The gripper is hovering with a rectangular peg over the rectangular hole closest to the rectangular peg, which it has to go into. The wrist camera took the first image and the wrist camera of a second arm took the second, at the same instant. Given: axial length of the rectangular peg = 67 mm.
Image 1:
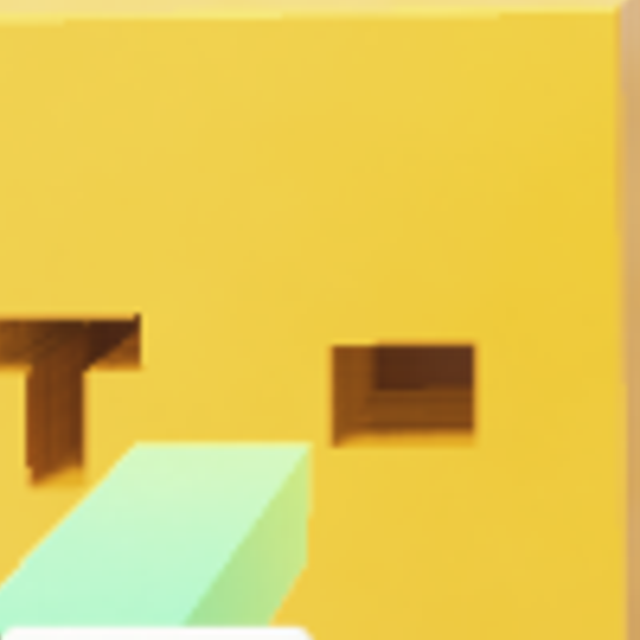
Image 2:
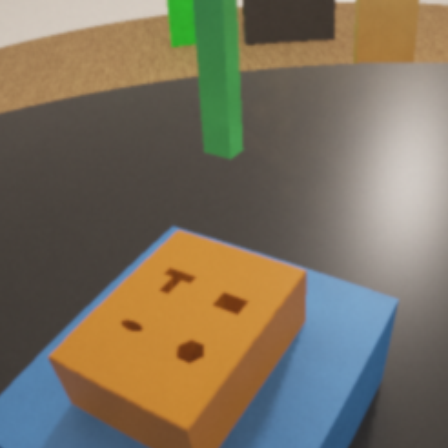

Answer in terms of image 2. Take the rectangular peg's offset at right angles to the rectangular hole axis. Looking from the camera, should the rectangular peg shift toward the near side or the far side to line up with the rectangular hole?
Near side

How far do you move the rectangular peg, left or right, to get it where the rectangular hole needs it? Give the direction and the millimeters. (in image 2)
1.9 mm left
